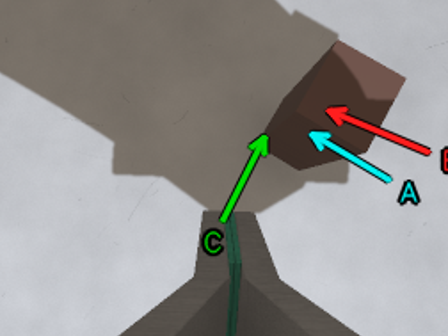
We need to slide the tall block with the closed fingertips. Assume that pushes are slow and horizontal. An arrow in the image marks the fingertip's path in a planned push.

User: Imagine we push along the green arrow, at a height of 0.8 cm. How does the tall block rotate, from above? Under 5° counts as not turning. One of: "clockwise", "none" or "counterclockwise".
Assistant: clockwise
